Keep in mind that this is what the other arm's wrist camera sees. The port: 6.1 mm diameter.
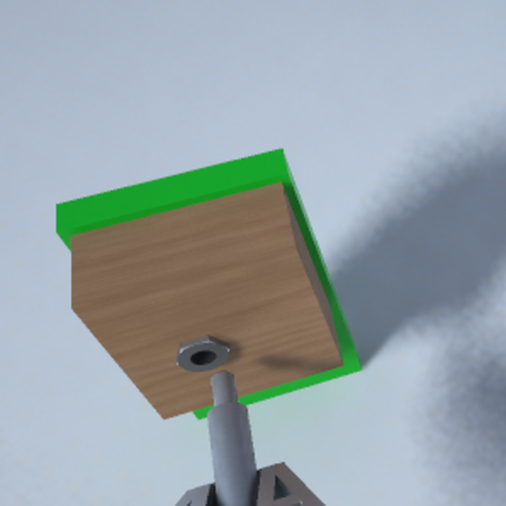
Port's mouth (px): (203,357)
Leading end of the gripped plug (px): (222,375)
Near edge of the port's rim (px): (202,350)
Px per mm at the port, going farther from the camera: 2.3
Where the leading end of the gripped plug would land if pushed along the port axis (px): (220,360)
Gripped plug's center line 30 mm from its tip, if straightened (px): (237,483)
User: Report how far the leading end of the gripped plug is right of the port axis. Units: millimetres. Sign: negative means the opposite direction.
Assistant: 4
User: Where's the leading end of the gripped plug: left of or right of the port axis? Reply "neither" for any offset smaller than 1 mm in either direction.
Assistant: Right
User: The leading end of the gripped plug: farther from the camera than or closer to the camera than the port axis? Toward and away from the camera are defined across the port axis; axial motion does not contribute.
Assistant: Farther
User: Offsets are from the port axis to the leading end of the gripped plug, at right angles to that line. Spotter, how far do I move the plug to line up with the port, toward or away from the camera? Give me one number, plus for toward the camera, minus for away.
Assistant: +2 mm
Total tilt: 0 degrees
